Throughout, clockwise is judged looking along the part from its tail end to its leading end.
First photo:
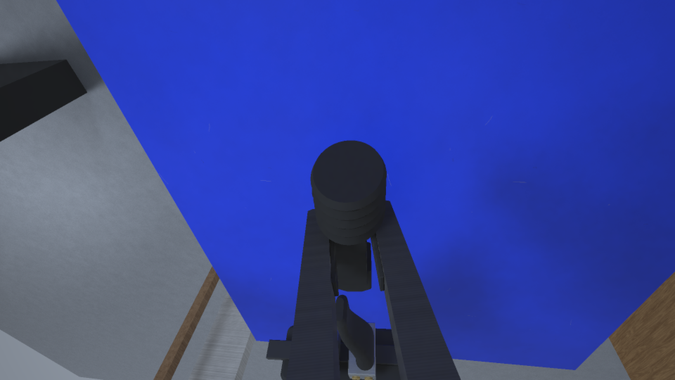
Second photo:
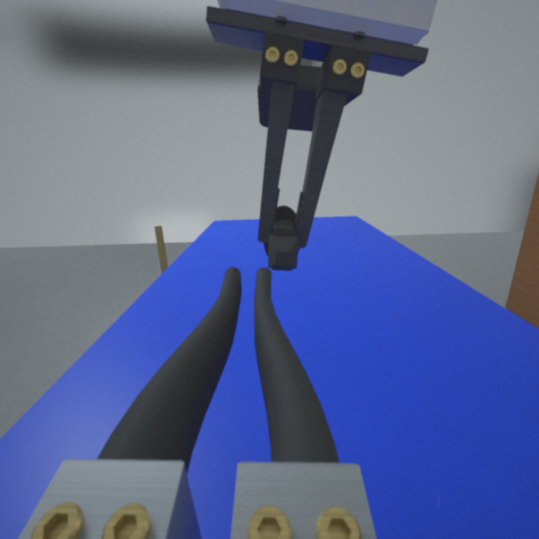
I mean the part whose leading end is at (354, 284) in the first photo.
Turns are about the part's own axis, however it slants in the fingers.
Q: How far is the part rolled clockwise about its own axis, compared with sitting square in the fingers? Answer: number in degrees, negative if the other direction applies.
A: +6

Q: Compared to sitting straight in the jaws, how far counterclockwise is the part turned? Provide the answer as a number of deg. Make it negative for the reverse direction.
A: -6
